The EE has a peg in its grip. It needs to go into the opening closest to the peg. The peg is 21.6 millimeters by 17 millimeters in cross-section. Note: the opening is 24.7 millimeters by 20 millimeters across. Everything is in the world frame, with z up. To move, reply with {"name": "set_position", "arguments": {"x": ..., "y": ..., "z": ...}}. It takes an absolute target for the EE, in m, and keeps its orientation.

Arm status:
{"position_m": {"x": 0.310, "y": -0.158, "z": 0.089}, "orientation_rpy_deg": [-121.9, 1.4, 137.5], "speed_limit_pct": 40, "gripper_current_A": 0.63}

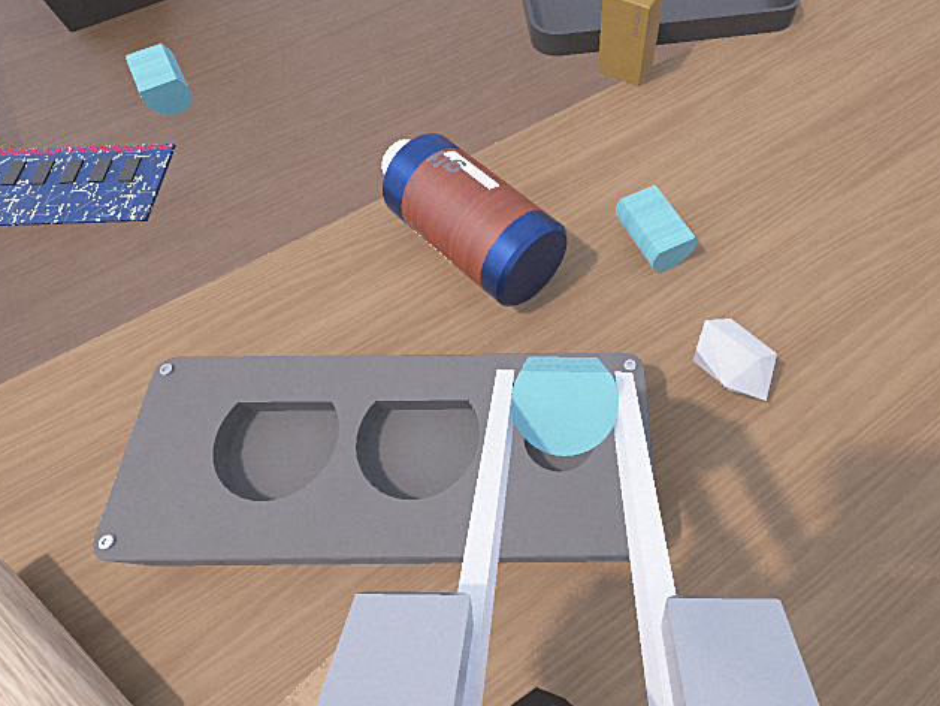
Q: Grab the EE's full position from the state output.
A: {"x": 0.310, "y": -0.158, "z": 0.089}
